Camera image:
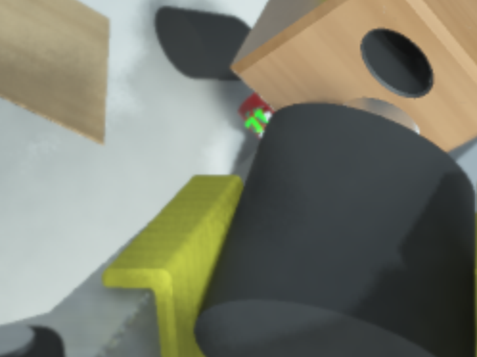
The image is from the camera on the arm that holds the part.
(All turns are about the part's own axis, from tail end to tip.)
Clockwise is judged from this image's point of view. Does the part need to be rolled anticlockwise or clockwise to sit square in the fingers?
Anticlockwise
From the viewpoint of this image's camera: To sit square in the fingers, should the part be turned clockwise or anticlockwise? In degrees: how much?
28.3° anticlockwise
